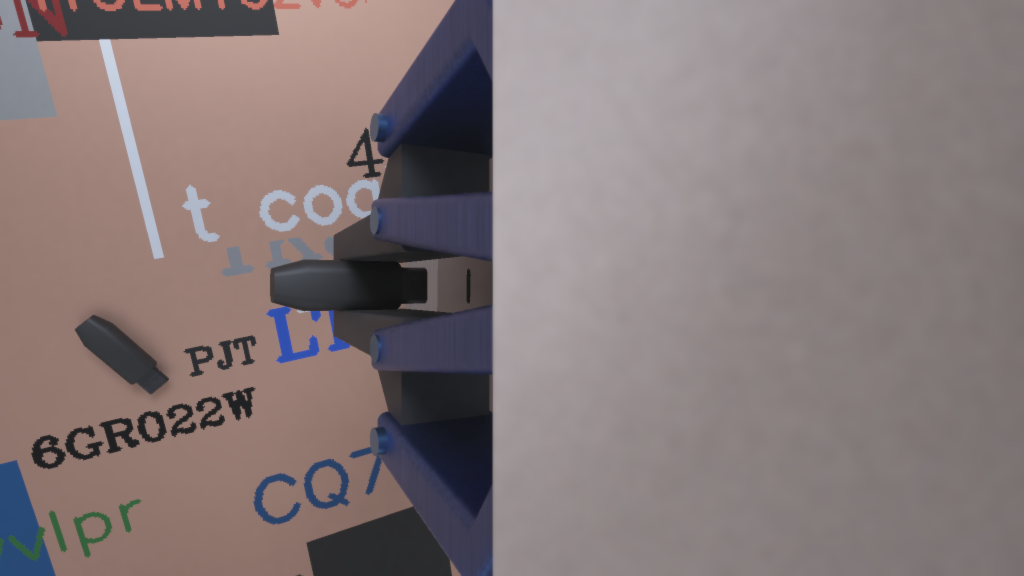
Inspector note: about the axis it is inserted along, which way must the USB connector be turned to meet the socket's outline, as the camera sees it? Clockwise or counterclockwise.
clockwise

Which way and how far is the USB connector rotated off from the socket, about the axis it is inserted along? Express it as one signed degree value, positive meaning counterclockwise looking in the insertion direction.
+10°

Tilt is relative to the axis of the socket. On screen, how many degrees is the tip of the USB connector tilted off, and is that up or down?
2°, down

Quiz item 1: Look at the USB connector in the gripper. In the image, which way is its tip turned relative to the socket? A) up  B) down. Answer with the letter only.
B

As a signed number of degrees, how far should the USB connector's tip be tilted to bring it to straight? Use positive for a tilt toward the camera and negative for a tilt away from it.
+7°
